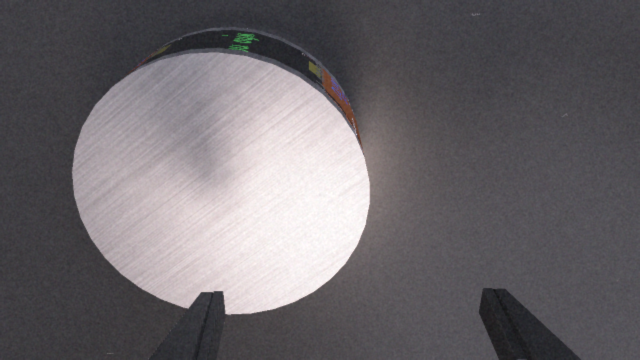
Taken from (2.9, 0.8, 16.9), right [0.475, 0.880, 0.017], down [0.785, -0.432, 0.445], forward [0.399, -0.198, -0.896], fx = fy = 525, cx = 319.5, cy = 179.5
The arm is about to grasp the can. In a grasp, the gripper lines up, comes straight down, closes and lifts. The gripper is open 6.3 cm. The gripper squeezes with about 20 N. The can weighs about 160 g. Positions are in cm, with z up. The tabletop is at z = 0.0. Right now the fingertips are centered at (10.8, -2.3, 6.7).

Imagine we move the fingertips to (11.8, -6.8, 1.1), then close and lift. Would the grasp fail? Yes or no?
Yes

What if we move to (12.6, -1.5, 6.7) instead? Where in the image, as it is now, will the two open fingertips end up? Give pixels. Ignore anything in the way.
(288, 338) and (533, 335)
